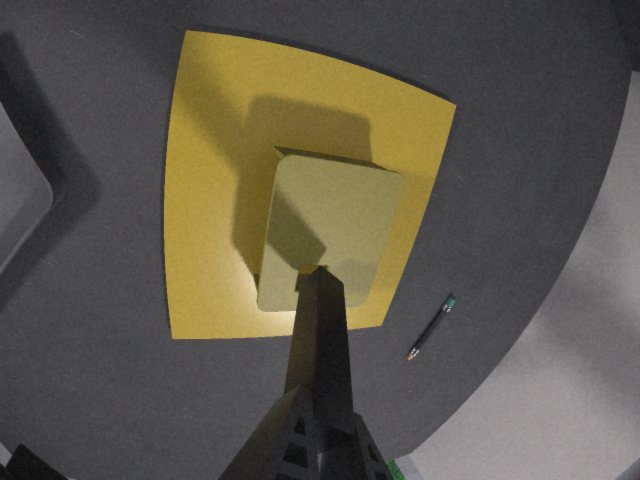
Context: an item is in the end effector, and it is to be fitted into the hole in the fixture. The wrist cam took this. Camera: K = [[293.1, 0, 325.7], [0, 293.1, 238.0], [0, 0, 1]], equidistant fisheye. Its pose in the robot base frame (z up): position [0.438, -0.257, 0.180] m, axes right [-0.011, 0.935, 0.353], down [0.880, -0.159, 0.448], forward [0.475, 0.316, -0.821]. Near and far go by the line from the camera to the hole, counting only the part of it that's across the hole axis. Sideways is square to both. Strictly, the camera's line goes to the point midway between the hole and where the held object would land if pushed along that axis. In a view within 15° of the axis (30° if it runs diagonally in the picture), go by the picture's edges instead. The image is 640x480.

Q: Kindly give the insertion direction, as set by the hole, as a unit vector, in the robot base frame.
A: [0.00, 0.00, -1.00]
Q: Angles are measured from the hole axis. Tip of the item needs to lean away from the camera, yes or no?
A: No
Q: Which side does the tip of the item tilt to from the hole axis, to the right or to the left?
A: right
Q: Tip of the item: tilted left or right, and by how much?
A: Right by 17°
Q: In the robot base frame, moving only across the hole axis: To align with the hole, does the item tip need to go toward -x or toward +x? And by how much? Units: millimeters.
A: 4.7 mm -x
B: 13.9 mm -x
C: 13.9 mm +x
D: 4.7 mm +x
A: D
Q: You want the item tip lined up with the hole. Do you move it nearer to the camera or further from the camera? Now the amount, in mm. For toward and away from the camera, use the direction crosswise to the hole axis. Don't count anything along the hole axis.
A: further, 3.8 mm
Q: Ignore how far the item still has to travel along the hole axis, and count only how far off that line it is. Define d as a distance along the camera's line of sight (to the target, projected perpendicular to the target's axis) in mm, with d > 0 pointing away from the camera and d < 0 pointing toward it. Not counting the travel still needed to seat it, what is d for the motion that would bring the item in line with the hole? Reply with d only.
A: 3.8
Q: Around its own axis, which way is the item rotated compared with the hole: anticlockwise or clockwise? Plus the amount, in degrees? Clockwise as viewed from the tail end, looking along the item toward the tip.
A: clockwise, 30°
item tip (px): [321, 284]
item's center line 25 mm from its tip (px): [320, 311]
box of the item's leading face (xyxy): [299, 264, 344, 303]
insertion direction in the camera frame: [-0.35, -0.45, 0.82]
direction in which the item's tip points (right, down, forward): [0.01, -0.39, 0.92]
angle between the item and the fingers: 0°
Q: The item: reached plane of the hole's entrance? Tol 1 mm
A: no
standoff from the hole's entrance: 13.0 mm
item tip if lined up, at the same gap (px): [319, 291]
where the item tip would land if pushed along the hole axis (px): [314, 272]
